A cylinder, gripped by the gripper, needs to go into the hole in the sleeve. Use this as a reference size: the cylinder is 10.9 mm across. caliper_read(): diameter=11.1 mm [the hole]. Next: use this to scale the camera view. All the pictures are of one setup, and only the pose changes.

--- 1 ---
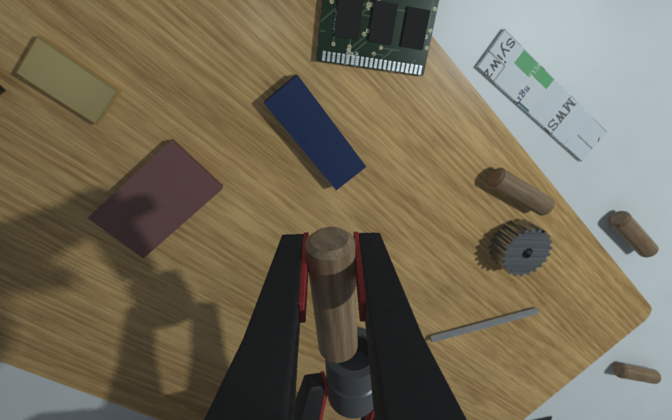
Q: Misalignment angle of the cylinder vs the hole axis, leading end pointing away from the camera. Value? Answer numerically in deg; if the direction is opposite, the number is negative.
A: 0.1
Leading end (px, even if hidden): [338, 347]
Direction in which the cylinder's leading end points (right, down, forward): [0.05, 0.82, 0.58]

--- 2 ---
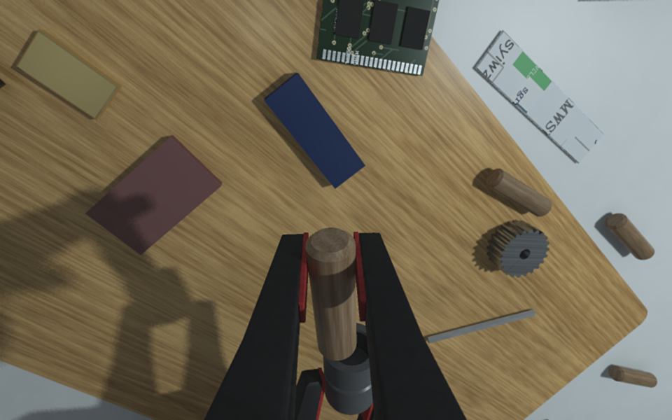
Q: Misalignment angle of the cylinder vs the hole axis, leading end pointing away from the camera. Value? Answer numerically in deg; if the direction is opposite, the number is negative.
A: 2.4
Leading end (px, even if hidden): [337, 345]
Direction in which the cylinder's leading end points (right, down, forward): [0.04, 0.80, 0.60]

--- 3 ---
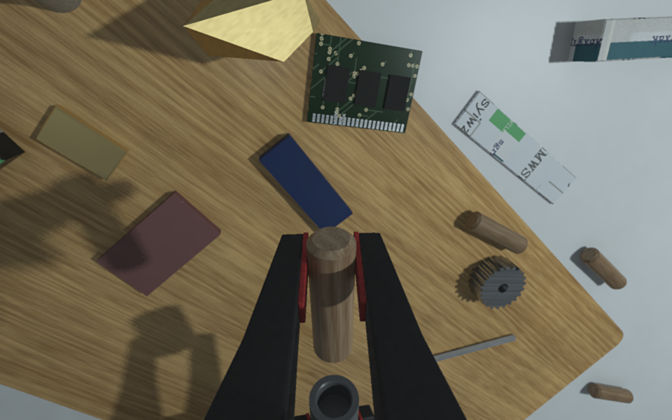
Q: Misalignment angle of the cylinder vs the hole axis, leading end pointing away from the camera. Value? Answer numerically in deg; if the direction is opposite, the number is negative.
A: 0.0
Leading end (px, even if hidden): [333, 347]
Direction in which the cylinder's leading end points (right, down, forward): [0.01, 0.82, 0.58]

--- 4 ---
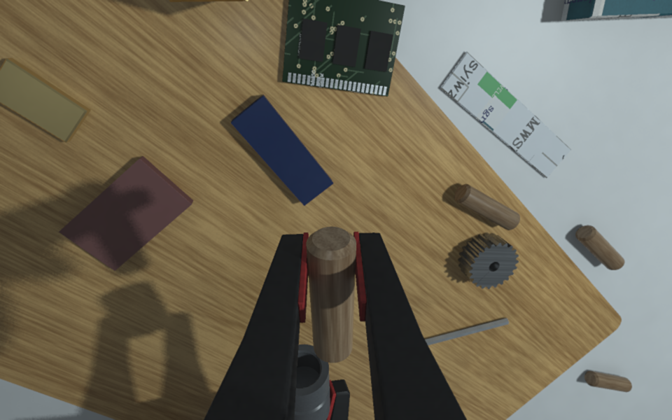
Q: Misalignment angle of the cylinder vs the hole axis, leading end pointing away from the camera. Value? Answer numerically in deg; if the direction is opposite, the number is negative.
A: 0.0
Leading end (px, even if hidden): [333, 347]
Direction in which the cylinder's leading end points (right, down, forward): [0.01, 0.82, 0.58]

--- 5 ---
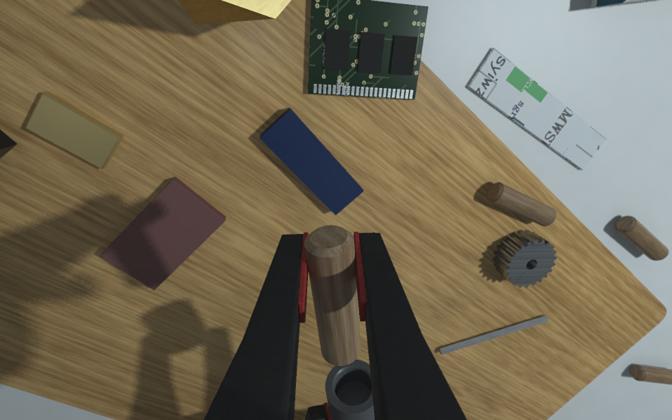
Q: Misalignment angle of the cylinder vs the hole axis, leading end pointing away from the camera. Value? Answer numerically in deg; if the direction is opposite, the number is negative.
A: -2.5
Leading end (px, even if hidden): [341, 351]
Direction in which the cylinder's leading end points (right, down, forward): [0.08, 0.84, 0.54]

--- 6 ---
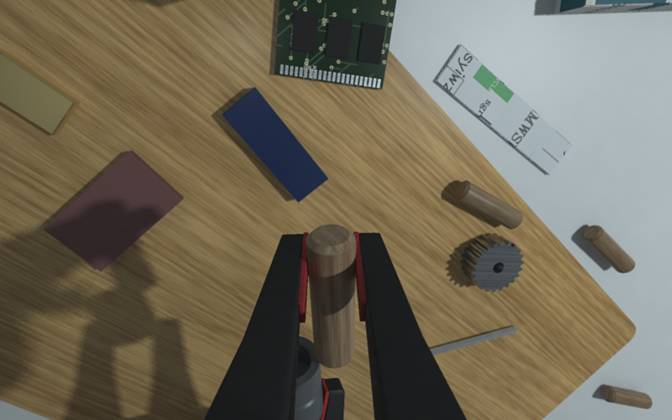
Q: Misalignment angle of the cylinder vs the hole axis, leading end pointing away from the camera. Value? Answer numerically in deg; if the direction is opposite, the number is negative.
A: 0.0
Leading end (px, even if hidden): [334, 353]
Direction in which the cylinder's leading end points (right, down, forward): [0.02, 0.86, 0.52]

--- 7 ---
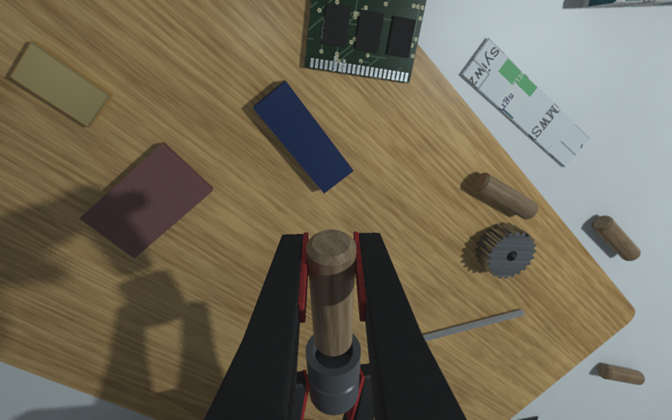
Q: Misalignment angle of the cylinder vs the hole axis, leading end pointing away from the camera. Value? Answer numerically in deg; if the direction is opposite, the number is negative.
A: 4.7
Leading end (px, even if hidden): [333, 340]
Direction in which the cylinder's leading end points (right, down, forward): [0.00, 0.77, 0.64]

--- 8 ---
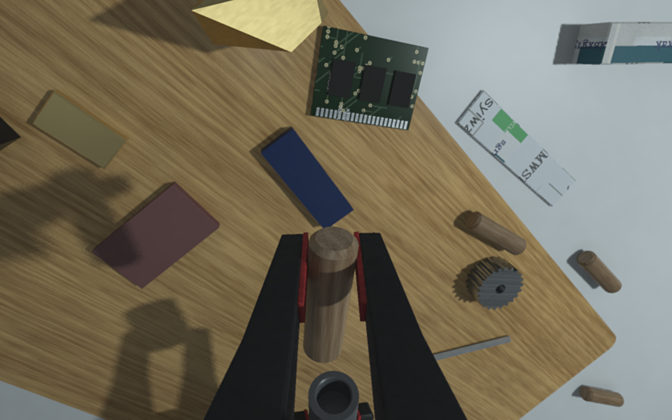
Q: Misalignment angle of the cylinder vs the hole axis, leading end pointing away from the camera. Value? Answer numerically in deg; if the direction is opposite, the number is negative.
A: -0.2
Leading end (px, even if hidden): [322, 347]
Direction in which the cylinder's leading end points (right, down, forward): [-0.09, 0.82, 0.57]
